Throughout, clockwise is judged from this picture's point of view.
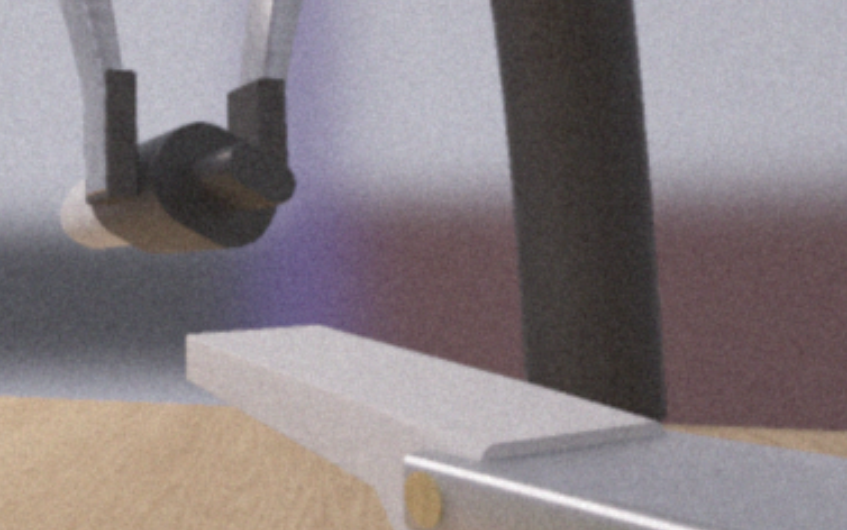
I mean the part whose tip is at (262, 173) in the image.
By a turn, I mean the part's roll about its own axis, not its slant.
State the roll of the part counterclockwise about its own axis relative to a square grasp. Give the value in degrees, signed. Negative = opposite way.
-28
